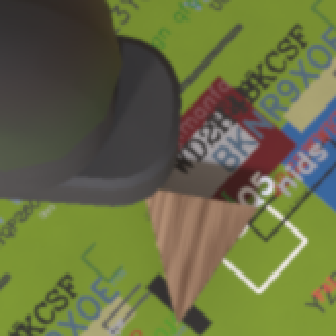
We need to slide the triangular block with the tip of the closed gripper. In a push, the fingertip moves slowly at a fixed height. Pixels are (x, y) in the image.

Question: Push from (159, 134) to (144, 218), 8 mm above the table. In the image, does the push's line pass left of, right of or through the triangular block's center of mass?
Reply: Left of it

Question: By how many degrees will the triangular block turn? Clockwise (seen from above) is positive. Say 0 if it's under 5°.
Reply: -37
